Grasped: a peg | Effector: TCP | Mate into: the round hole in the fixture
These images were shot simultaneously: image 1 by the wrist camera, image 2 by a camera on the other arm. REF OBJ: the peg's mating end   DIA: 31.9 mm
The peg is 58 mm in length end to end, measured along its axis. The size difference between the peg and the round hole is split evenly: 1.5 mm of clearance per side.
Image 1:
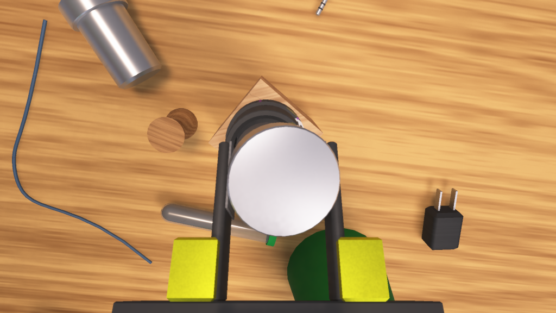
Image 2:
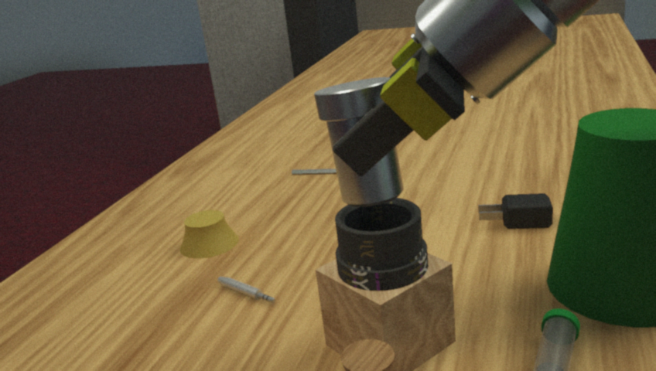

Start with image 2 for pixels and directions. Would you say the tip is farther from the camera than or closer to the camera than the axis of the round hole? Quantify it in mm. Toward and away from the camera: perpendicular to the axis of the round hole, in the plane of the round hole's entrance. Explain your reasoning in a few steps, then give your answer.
Image 2: tip at (373, 197), round hole at (377, 214)
Image 1: tip at (266, 153), round hole at (265, 151)
Let g be the gap along the axis, d the offset away from image 2's camera, and s the offset to the right in image 2
s ≈ -1.4 mm
In image 2 it looks 8.6 mm out along the axis: 0.9 g + 0.43 d = 8.6
In image 1 it looks 0.1 mm across the axis (right is positive): 0.99 d + 0.17 s = 0.1
Solving: g = 9.4 mm, d = 0.3 mm
=> 0.3 mm farther

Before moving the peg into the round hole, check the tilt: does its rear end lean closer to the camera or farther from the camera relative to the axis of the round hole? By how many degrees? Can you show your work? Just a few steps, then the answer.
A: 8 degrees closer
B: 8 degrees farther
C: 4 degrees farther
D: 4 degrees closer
If it were straight, the peg would be seen about 66° from end-on
It's seen about 74° from end-on
Its rear end leans 74 - 66 = 8° farther from the camera, so its tip points closer to the camera
=> B

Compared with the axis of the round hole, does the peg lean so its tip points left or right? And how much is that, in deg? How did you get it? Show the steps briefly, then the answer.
Tip at (373, 197)
50 mm back along its center line: (355, 101)
If it were straight, that would be at (364, 102)
The difference has a component of 8.9 px left
At about 2.07 px/mm, that's 8.9 / 2.07 = 4.3 mm
Its rear end leans asin(4.3 / 50) = 5° that way, so its tip points right
=> 5 degrees right

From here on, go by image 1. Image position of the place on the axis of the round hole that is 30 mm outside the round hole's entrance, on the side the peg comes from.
(265, 169)

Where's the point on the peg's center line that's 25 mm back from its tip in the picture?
(272, 163)

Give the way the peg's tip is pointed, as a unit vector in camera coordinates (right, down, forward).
[-0.15, -0.18, 0.97]

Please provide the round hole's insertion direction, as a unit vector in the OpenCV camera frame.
[-0.04, -0.28, 0.96]

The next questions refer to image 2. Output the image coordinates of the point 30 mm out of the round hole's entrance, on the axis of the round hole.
(372, 159)

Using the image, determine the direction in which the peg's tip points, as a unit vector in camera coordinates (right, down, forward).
[0.20, 0.95, 0.25]

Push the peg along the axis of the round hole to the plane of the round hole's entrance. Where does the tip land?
(374, 213)

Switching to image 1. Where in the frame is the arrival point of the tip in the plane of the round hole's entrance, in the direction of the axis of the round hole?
(266, 148)
